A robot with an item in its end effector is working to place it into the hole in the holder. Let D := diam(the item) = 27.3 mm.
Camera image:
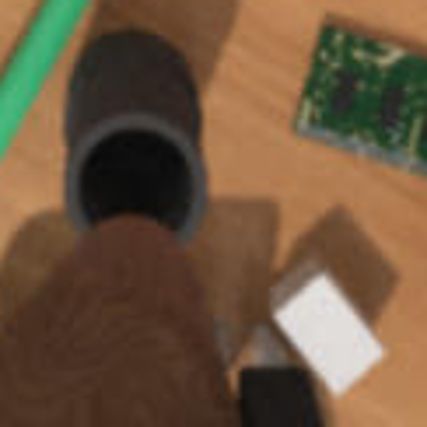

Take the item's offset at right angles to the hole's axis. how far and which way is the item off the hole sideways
1.9 mm left
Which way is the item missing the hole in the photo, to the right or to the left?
It's missing it to the left.
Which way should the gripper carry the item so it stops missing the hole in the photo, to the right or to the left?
It should carry it to the right.
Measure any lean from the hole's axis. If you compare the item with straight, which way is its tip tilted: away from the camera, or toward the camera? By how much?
Away from the camera, 21.4 degrees
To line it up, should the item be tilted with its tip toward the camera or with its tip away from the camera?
Tilt it 21.4° with its tip toward the camera.
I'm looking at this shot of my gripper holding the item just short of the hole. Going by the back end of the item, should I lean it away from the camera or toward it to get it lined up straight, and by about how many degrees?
Away from the camera, 21.4°
